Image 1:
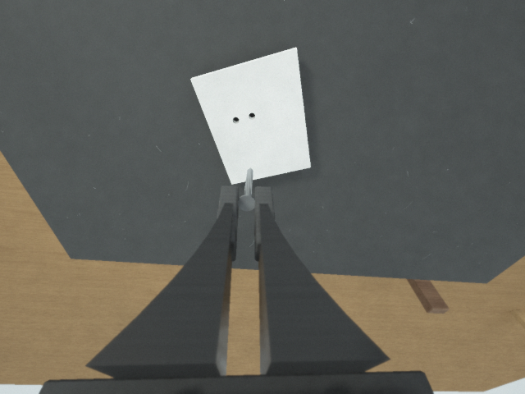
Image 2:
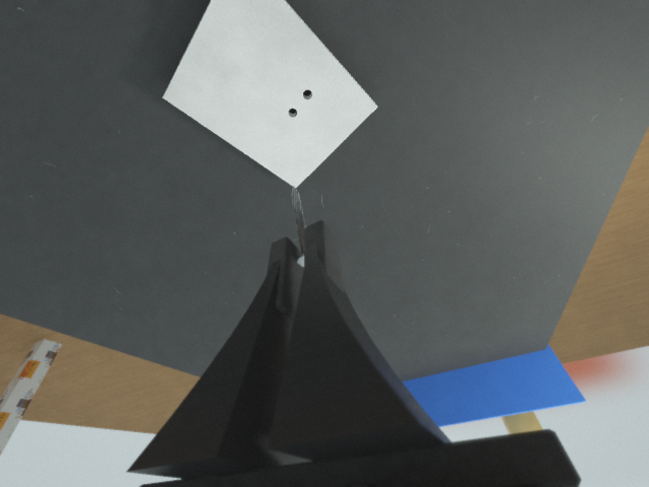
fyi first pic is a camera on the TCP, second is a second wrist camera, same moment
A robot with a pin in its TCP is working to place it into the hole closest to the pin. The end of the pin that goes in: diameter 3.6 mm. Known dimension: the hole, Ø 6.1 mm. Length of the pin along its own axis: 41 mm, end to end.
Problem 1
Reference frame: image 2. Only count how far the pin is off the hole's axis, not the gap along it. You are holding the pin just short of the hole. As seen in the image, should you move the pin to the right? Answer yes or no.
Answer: Yes
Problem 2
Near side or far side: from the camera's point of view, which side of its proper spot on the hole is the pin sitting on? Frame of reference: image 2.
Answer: Near side
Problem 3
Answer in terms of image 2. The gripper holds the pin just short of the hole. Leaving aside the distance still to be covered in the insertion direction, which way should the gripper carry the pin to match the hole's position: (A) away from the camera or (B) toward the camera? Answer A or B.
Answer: A
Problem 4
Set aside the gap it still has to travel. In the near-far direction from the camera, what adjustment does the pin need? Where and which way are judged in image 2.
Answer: Move it farther from the camera.
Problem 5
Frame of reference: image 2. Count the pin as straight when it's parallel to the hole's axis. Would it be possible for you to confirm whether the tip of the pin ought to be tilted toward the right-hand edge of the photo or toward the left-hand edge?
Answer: It ought to be tilted toward the right-hand edge.
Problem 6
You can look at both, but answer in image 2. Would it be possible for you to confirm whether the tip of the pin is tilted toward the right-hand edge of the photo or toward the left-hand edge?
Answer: It is tilted toward the left-hand edge.
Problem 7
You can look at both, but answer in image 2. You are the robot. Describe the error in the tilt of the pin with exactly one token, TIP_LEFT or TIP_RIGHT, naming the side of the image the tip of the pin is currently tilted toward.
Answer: TIP_LEFT
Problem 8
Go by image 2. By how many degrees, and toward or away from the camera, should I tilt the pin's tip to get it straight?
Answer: 6 degrees, away from the camera.
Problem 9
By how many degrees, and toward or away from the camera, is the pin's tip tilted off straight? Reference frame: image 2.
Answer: 6 degrees, toward the camera.
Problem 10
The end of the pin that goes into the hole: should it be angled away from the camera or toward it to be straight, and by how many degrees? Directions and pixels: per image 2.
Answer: Away from the camera, 6°
